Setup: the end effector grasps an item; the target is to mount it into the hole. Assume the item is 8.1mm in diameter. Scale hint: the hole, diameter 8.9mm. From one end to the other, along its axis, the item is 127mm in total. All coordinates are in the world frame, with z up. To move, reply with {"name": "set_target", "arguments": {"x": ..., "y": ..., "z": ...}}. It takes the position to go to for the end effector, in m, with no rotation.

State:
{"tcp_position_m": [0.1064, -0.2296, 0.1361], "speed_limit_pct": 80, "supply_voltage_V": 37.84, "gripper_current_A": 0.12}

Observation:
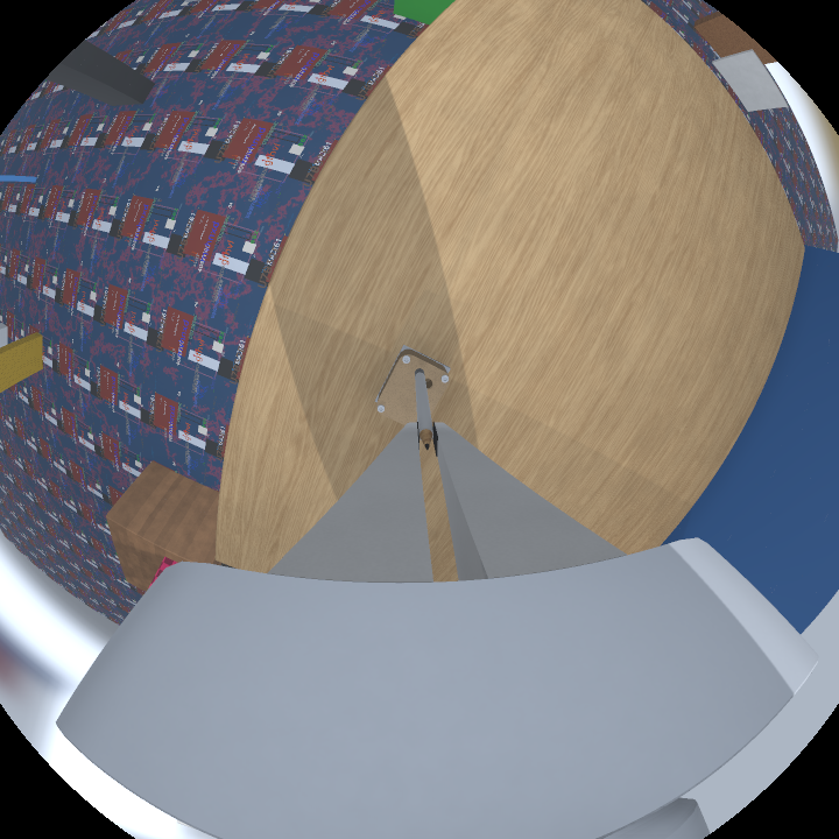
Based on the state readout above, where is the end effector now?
[0.1064, -0.2296, 0.1361]
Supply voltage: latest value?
37.84 V
